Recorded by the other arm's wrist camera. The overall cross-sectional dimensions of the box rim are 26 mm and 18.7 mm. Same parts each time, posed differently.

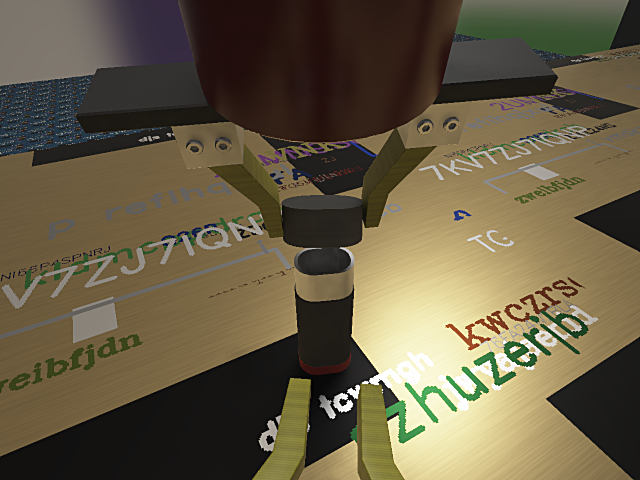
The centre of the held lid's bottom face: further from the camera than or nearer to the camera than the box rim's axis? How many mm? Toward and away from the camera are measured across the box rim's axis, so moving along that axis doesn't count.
nearer, 0.1 mm

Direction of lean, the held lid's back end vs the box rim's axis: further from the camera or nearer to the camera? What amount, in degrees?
further, 18°
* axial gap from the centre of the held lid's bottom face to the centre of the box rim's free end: 11.7 mm

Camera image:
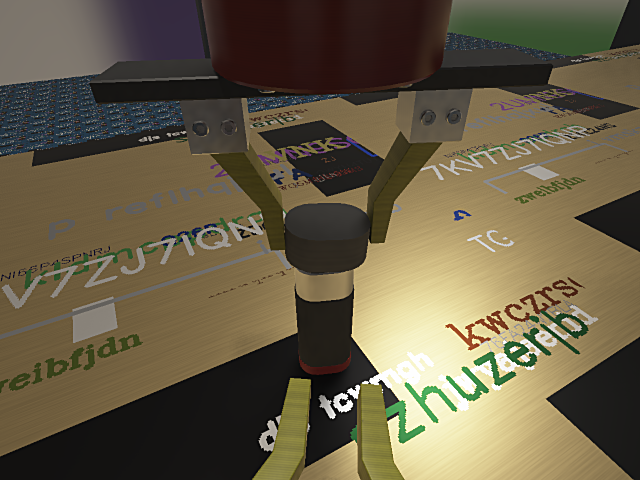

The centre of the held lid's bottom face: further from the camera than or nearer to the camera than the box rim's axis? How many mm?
nearer, 6.6 mm

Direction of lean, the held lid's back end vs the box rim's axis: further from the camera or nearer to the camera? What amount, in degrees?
0°
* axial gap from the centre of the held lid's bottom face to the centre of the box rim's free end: 9.6 mm

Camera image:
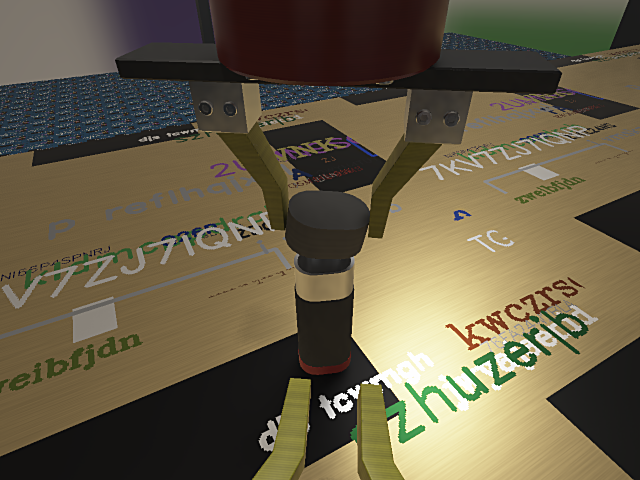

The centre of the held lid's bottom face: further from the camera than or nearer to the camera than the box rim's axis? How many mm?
further, 0.9 mm

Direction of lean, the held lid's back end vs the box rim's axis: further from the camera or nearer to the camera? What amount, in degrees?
nearer, 4°
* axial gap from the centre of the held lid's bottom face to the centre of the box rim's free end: 10.7 mm

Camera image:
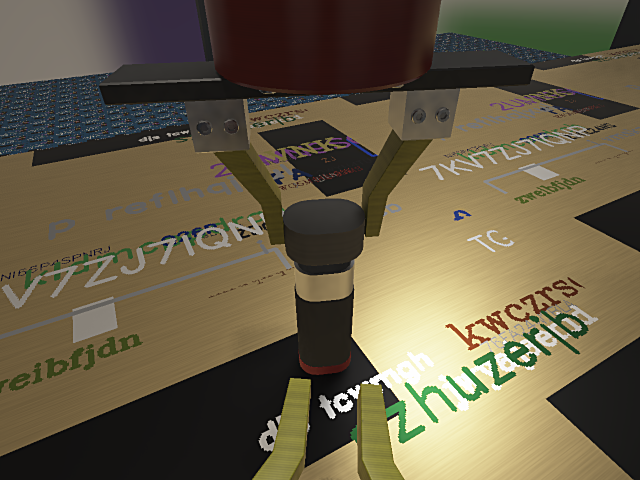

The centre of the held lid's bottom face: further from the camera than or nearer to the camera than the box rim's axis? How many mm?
0.0 mm

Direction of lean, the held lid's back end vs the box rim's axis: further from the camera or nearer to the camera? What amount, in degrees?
0°
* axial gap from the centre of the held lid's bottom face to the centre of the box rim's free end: 7.6 mm

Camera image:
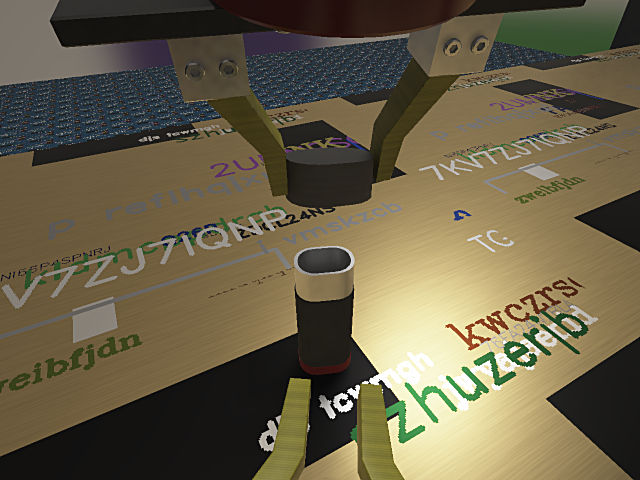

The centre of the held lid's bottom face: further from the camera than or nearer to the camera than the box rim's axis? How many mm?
nearer, 1.1 mm

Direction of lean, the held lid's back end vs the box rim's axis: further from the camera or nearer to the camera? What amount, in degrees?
further, 12°
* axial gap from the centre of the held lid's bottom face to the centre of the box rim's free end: 32.3 mm

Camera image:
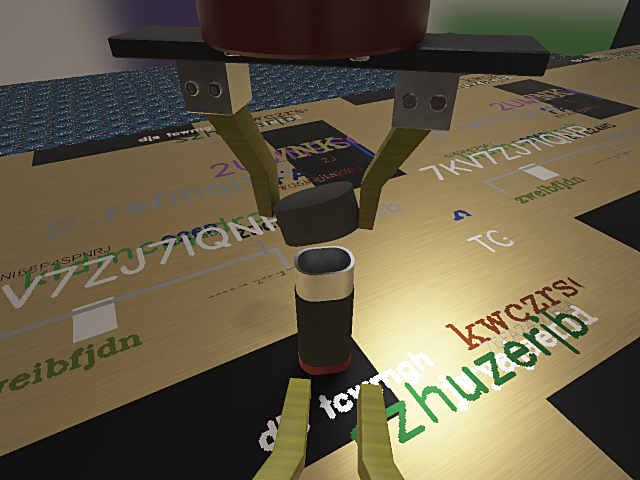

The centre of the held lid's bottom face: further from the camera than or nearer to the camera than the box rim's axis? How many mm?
nearer, 0.6 mm

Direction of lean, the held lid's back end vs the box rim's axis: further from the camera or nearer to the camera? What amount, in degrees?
further, 14°
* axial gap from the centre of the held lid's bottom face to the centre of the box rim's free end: 15.7 mm

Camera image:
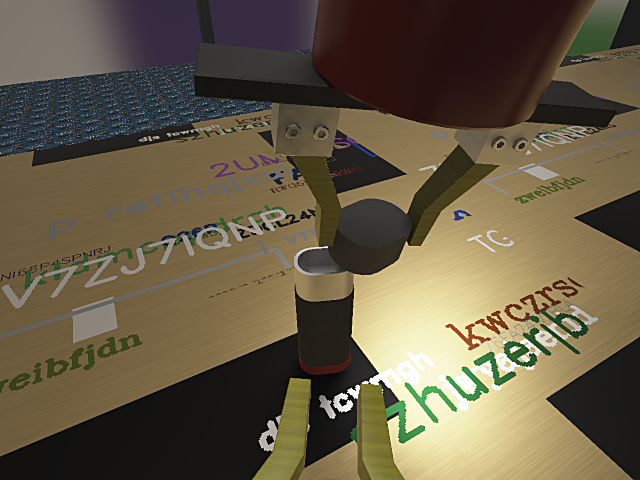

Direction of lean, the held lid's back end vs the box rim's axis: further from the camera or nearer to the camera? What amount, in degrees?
nearer, 5°
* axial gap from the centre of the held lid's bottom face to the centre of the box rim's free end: 6.6 mm

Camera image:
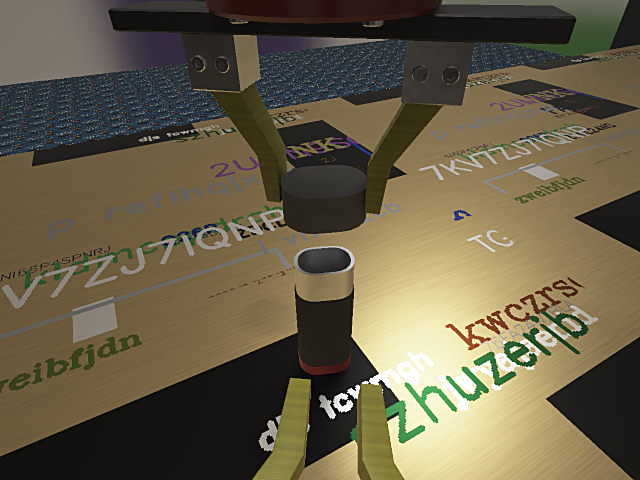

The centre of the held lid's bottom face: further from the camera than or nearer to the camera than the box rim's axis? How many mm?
further, 0.1 mm

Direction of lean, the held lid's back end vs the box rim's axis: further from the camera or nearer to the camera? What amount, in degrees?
0°
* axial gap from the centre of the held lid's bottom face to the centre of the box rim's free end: 22.9 mm
